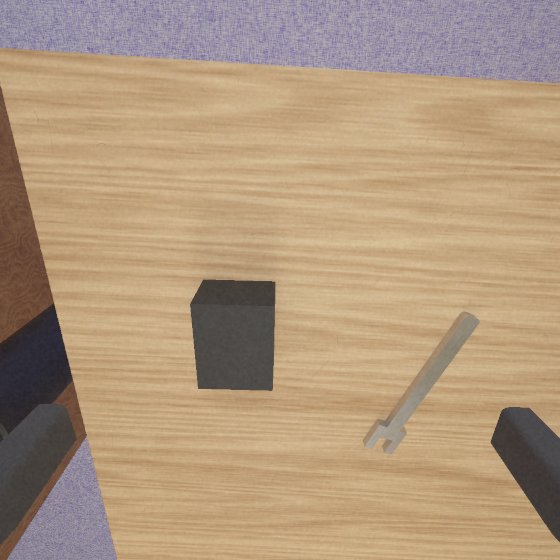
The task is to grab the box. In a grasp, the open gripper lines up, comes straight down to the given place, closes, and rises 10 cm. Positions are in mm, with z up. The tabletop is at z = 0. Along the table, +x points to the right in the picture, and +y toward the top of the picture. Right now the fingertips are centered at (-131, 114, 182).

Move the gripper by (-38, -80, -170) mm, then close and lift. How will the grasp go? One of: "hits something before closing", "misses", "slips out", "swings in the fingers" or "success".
success
